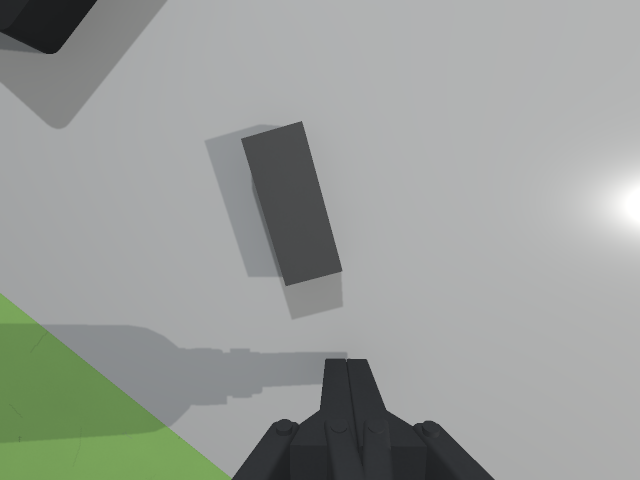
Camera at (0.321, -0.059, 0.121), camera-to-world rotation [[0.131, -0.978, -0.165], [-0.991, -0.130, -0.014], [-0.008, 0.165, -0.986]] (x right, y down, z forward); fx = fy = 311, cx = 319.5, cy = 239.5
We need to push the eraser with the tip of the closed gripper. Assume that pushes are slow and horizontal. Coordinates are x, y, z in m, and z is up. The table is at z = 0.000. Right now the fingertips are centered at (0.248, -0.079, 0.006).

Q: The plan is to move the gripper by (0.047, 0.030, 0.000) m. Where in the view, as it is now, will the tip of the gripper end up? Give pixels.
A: (286, 253)

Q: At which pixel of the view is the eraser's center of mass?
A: (294, 206)

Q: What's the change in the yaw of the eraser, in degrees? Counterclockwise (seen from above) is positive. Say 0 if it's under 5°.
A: -17

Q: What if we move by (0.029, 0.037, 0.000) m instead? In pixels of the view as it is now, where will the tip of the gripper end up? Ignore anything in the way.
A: (262, 294)

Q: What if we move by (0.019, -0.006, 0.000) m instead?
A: (366, 333)
